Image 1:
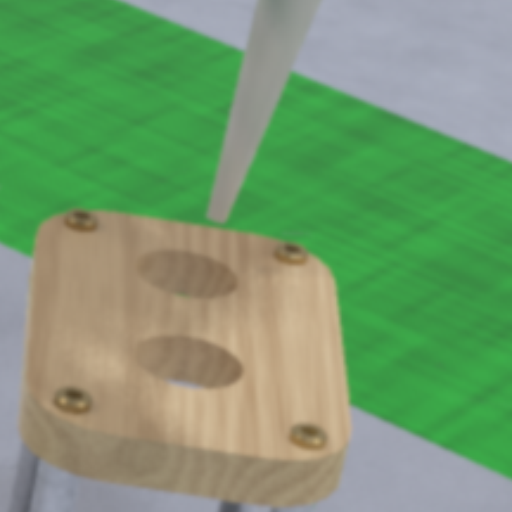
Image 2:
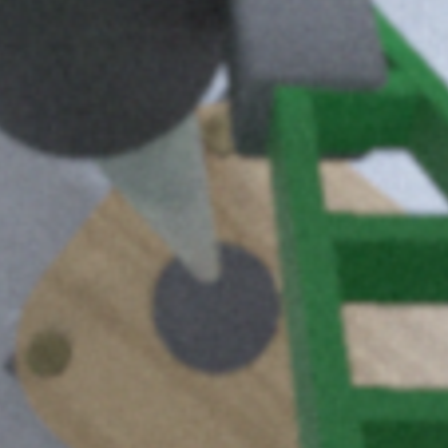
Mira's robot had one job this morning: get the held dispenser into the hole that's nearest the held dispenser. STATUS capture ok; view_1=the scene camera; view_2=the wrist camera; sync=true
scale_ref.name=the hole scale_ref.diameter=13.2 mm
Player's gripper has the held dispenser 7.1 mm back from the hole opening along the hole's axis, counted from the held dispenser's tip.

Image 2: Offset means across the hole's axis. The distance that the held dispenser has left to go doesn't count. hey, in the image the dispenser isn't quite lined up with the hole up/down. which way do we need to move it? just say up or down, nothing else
down
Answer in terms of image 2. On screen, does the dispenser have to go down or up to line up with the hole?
Down
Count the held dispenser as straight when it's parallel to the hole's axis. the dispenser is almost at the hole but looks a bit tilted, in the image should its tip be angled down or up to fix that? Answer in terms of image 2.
its tip should be angled up.
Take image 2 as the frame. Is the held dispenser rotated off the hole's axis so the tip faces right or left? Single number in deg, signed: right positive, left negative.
4.1
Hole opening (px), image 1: (186, 273)
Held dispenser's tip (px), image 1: (215, 219)
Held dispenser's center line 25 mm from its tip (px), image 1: (277, 32)
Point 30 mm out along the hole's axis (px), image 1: (230, 56)
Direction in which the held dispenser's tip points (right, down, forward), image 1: [-0.31, 0.94, 0.15]
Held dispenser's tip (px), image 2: (207, 269)
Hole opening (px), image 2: (212, 305)
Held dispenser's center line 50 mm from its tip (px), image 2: (104, 52)
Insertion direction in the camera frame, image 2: [0.15, 0.25, 0.96]
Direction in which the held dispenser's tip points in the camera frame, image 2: [0.21, 0.48, 0.85]
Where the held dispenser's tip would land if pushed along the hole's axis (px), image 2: (212, 273)
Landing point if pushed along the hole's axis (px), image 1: (205, 269)
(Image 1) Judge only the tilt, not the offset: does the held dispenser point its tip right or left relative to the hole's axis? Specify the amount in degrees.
Left, 6.8°
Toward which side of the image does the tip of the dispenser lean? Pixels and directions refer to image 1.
Left
